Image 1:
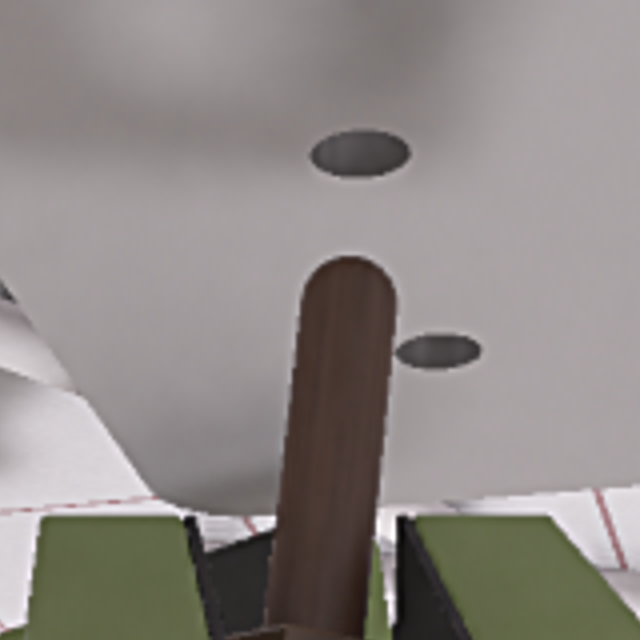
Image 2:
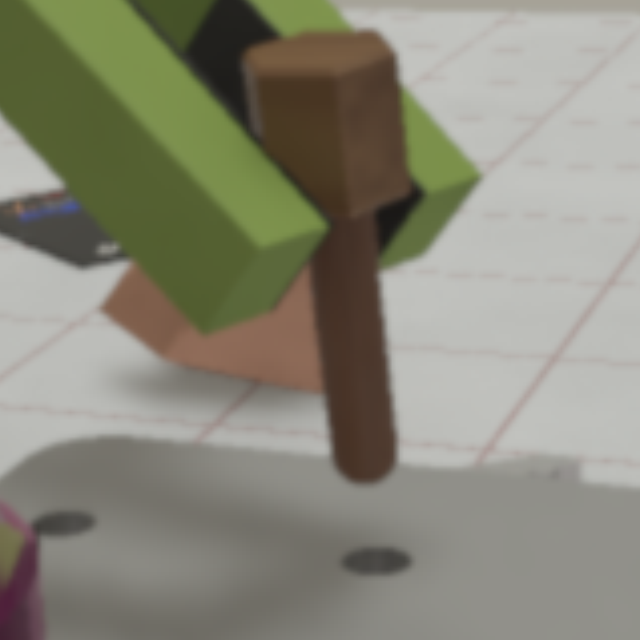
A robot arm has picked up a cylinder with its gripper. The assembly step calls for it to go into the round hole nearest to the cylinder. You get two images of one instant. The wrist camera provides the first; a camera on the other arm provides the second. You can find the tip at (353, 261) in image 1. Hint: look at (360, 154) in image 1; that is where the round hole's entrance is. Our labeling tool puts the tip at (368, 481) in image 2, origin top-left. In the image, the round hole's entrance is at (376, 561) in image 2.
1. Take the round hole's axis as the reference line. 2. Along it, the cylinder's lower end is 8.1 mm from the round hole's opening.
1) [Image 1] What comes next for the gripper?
Tilt the cylinder's tail end 7 degrees to the right, pivoting on its tip. Move the cylinder 0.6 mm to the right. Then guide it straight in.
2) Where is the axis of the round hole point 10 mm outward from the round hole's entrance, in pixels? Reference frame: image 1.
(363, 290)
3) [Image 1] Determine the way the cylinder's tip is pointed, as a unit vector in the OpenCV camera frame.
[0.15, -0.90, 0.41]
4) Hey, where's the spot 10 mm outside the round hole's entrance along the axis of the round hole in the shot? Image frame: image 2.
(374, 459)
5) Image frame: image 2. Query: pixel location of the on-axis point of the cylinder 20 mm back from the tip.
(344, 276)
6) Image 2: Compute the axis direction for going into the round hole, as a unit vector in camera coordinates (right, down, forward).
[0.05, 0.94, 0.35]
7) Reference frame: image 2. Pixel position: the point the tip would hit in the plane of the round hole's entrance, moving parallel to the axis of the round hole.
(370, 563)
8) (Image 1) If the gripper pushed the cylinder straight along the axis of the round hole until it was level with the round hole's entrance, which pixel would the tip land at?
(351, 152)
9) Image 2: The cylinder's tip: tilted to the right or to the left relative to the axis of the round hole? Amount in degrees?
Right, 4 degrees
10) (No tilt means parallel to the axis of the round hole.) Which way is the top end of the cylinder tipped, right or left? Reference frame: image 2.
It's tipped left.
